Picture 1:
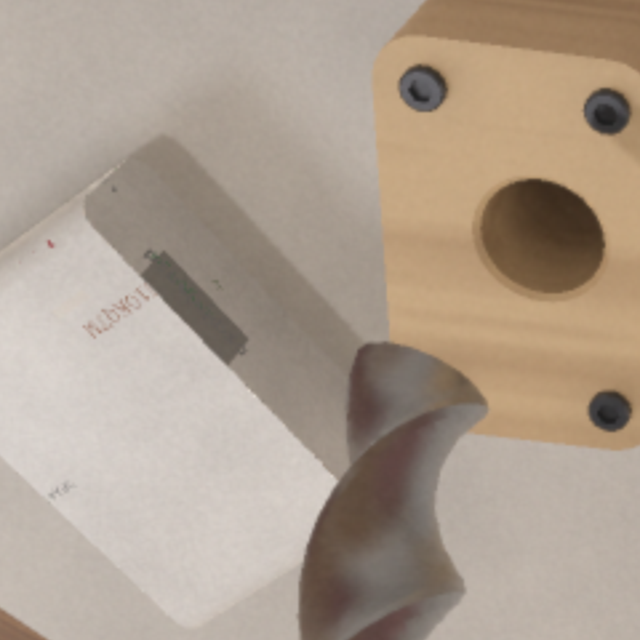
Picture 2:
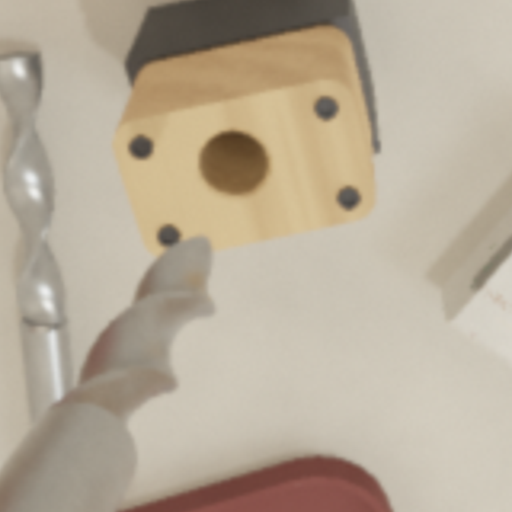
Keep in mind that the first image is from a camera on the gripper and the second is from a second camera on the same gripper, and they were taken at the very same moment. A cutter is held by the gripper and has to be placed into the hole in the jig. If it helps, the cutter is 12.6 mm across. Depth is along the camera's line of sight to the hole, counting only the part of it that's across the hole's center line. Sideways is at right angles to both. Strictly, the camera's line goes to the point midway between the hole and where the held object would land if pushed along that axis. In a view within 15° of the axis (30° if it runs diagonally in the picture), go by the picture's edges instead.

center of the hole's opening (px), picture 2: (233, 164)
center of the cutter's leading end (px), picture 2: (194, 269)
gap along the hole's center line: 41.3 mm
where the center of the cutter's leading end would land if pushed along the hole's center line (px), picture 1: (533, 203)
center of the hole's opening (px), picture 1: (541, 239)
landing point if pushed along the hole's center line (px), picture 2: (213, 172)
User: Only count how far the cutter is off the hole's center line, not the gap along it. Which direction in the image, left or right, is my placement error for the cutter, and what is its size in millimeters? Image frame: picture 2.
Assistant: Left, 3.5 mm
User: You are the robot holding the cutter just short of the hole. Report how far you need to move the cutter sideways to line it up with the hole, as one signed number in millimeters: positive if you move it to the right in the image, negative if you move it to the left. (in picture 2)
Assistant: +3.5 mm
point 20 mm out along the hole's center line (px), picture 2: (226, 207)
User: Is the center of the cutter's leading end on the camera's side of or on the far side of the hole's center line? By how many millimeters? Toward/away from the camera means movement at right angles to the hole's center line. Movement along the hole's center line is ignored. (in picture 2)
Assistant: far side, 2.4 mm
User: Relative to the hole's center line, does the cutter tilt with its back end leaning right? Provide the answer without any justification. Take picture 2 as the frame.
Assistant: no
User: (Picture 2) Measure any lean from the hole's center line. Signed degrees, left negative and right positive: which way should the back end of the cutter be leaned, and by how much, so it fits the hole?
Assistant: +6°
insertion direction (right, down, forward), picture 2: [-0.09, -0.40, 0.91]
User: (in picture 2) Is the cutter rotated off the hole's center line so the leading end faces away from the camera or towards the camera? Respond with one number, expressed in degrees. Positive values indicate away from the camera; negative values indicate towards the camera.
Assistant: 10
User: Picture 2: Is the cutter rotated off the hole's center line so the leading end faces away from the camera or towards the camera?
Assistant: away
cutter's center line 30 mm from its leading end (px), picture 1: (390, 548)
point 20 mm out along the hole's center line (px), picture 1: (493, 320)
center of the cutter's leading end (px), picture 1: (422, 381)
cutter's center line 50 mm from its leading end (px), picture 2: (126, 380)
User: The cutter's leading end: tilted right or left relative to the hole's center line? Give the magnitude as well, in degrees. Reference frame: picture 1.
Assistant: left, 9°
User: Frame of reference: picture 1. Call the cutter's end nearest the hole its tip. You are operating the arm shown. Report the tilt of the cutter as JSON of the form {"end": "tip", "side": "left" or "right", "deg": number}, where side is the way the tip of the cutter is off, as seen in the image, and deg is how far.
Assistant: {"end": "tip", "side": "left", "deg": 9}
